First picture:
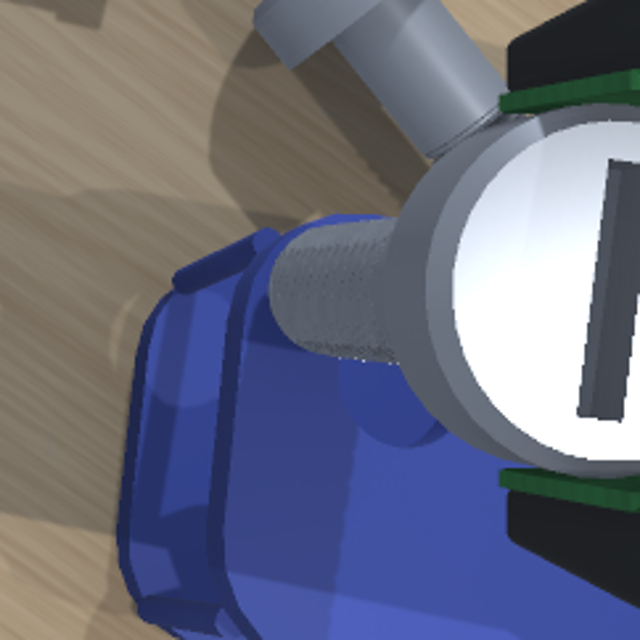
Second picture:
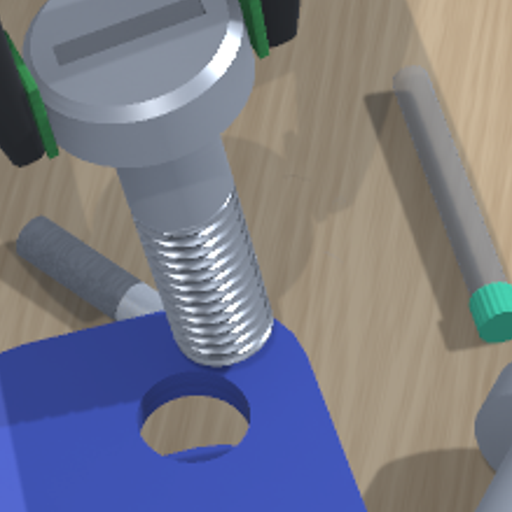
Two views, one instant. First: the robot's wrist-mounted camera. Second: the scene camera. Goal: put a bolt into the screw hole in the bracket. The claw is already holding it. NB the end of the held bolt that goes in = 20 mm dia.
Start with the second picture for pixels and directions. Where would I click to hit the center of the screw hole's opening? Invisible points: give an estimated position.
[193, 416]

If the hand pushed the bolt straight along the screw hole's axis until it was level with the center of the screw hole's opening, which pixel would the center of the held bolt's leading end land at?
[225, 342]

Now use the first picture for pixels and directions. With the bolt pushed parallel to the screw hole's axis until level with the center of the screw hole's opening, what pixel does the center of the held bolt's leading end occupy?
[317, 295]

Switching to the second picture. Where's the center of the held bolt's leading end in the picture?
[224, 327]

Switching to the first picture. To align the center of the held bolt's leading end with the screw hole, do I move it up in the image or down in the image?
down

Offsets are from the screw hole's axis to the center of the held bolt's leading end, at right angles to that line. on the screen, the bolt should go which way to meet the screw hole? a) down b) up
a

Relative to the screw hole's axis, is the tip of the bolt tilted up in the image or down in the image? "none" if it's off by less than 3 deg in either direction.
up

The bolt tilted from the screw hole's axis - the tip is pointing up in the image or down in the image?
up

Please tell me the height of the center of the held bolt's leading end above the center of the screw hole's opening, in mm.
5 mm

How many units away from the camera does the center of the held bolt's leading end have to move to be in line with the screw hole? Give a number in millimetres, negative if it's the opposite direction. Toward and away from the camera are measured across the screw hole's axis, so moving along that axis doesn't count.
10

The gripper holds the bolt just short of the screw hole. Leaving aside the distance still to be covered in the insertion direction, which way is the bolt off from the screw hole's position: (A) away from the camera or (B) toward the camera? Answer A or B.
B

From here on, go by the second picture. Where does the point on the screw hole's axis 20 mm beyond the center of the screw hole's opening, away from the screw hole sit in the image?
[189, 352]

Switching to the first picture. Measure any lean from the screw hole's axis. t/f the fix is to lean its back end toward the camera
false

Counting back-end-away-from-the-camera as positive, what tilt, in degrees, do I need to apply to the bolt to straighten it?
6 degrees

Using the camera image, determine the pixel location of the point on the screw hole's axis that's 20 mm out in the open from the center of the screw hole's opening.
[468, 364]

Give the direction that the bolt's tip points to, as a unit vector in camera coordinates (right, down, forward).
[-0.11, 0.00, 0.99]

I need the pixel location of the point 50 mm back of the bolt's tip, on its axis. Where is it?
[475, 290]

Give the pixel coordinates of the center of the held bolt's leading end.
[329, 290]

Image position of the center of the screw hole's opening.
[404, 377]

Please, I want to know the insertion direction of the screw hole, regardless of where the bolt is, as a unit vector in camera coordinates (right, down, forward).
[-0.18, 0.15, 0.97]

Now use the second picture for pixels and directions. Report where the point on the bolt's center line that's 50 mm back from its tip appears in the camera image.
[169, 156]

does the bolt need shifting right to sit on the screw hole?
no

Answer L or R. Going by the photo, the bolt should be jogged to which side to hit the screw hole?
L

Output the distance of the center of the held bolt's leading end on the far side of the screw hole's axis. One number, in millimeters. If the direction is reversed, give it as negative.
17

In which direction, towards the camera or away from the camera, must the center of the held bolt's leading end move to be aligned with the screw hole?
towards
